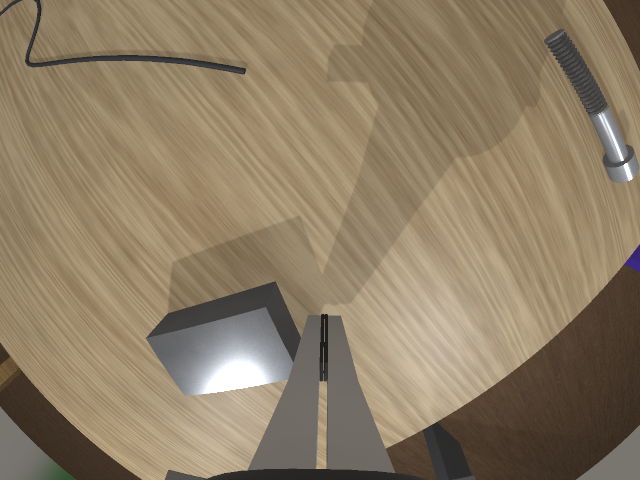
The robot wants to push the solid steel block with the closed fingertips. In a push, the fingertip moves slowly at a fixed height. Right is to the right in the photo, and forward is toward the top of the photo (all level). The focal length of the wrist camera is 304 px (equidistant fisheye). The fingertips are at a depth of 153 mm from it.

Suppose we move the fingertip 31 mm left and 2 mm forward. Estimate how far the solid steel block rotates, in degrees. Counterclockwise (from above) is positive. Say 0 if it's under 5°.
8

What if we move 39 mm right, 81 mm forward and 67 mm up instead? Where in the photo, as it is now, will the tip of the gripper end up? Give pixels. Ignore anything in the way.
(483, 177)

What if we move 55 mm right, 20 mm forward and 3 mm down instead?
(430, 285)

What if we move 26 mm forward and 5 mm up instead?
(324, 281)
